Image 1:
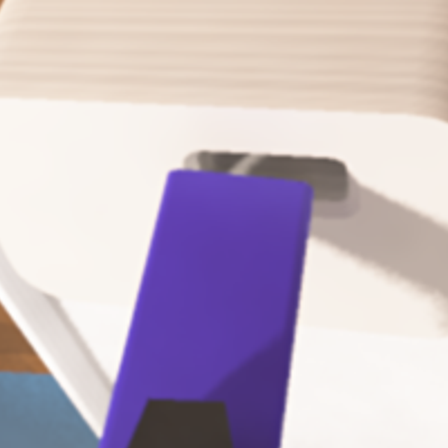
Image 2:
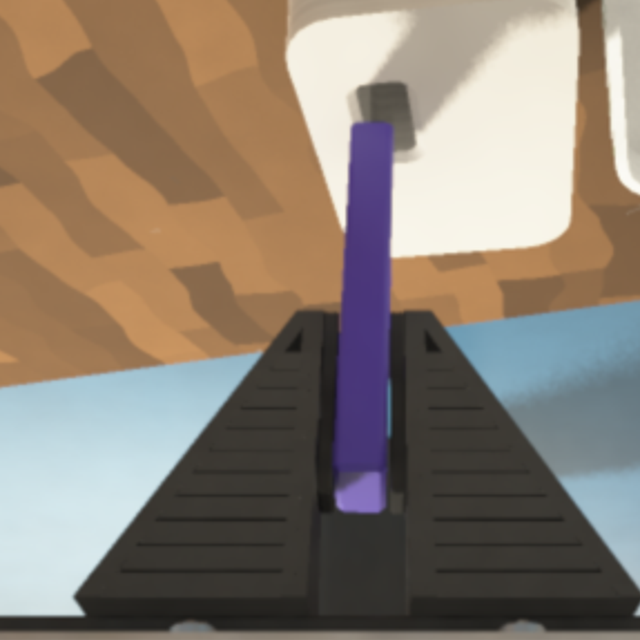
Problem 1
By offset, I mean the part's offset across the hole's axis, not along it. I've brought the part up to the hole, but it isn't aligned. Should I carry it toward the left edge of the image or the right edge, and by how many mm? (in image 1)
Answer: The right edge, 3.2 mm

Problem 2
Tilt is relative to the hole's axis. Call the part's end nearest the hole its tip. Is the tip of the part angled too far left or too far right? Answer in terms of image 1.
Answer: Too far left

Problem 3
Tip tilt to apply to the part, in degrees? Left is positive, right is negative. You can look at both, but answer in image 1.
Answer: -3°

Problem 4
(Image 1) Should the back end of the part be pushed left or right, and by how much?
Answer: Left, 3°

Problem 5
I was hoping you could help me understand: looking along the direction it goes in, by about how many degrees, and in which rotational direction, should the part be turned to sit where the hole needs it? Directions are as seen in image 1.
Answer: 8° counterclockwise

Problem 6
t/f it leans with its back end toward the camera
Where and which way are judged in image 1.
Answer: true

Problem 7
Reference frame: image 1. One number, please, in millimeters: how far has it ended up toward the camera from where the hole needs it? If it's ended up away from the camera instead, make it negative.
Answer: +2.0 mm

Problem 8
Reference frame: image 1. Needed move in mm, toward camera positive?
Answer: -2.0 mm
